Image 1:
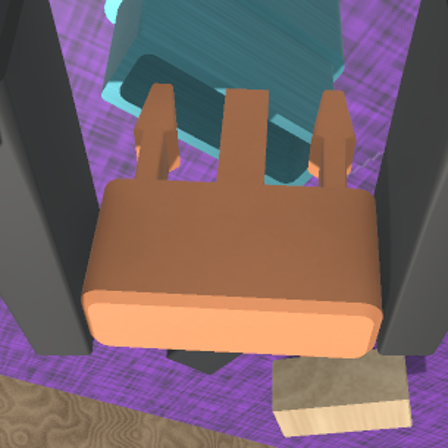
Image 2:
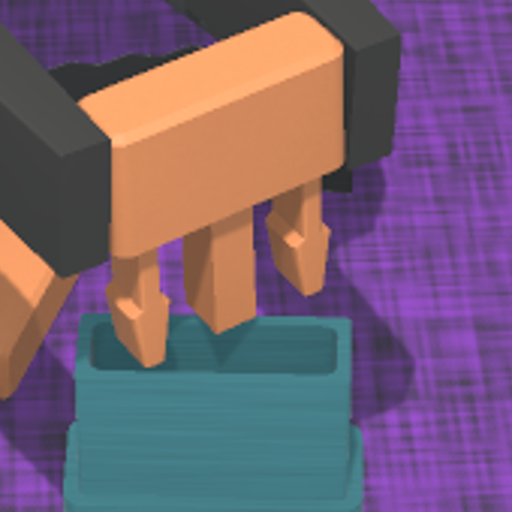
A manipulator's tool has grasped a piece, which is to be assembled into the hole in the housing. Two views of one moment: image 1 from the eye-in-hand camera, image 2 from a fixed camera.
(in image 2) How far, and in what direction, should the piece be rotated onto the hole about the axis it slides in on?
34 degrees clockwise
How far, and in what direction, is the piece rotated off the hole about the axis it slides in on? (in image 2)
34 degrees counterclockwise
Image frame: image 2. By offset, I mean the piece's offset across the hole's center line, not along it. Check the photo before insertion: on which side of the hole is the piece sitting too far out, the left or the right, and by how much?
The right, 1 mm
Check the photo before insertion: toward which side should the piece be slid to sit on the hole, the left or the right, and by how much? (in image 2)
The left, 1 mm
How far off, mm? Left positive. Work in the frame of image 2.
-1 mm
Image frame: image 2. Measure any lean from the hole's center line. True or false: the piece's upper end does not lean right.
true
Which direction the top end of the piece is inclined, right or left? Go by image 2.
It is inclined to the left.
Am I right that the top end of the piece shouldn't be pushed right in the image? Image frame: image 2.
No
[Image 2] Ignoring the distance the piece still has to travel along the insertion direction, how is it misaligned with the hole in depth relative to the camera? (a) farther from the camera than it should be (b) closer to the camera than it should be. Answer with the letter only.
a
